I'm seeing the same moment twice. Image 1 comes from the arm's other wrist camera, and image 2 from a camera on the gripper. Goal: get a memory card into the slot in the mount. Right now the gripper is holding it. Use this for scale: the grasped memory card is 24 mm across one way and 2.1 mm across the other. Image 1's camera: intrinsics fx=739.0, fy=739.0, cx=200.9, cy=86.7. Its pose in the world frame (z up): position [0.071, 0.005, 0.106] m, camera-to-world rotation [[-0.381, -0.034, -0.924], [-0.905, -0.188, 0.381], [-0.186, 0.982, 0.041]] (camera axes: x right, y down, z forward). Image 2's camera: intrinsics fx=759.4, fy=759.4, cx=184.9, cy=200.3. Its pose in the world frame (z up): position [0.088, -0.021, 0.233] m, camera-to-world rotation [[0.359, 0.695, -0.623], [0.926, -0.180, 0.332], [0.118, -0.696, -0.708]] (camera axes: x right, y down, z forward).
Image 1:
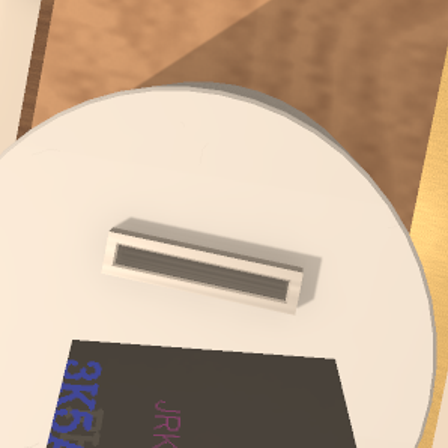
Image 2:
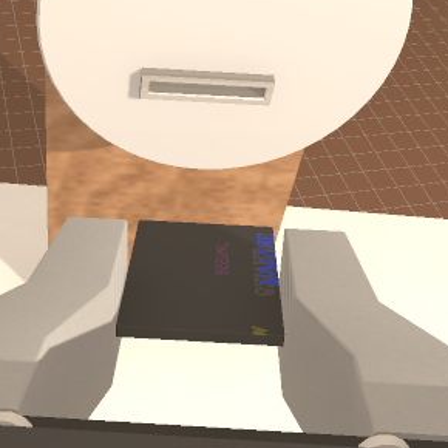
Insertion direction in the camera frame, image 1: [0.09, -0.02, 1.00]
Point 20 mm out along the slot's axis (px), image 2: [216, 154]
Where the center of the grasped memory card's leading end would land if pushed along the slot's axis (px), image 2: [191, 101]

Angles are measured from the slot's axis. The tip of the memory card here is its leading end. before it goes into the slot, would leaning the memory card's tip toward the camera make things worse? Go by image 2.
no
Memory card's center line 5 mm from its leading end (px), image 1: [203, 397]
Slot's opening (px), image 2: [207, 90]

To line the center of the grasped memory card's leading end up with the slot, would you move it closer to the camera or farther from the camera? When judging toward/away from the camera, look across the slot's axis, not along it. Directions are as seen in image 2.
Closer

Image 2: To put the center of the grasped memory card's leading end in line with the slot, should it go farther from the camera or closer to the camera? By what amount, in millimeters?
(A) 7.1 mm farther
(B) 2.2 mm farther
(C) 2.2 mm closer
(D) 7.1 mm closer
C
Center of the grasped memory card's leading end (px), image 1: [203, 357]
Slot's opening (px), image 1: [201, 273]
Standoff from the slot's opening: 36.4 mm
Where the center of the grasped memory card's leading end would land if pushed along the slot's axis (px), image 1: [226, 256]
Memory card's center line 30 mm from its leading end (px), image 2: [200, 328]
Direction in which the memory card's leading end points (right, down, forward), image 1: [0.00, -0.36, 0.93]
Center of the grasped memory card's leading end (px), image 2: [205, 227]
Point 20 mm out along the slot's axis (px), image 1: [184, 321]

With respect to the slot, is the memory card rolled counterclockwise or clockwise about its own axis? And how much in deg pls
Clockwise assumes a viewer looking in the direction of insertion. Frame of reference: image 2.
Counterclockwise, 5 deg

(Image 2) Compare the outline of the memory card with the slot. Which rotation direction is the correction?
Clockwise
